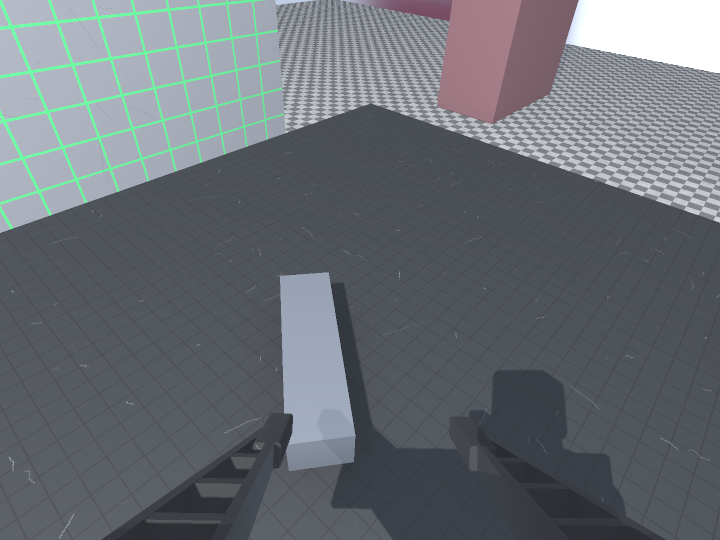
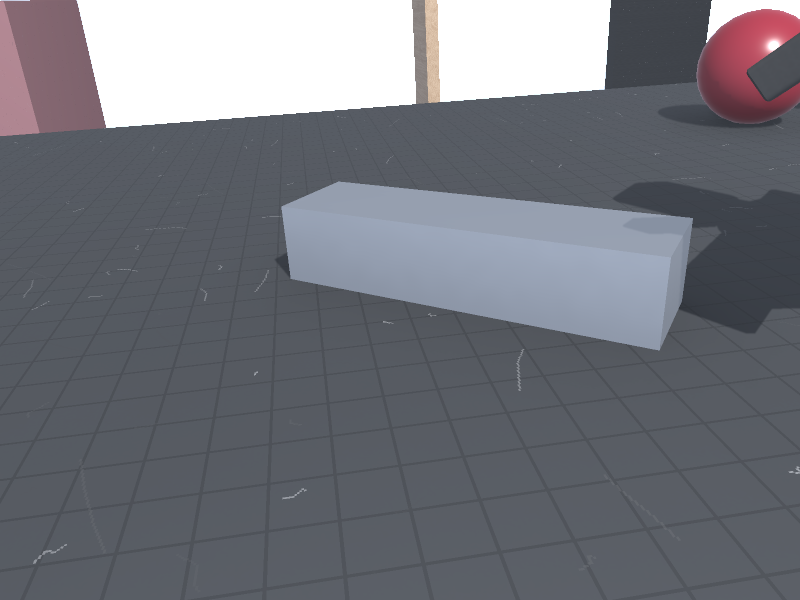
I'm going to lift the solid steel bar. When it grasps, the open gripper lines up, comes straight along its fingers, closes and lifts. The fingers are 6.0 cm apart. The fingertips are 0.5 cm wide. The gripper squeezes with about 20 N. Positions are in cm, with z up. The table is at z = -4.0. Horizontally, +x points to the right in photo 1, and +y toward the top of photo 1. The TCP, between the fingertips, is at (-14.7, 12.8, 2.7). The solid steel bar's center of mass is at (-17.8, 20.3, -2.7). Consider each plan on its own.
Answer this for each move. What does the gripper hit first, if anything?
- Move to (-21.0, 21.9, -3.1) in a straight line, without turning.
The solid steel bar
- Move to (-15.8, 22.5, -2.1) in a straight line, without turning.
The solid steel bar
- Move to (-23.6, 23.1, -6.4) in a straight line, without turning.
The solid steel bar
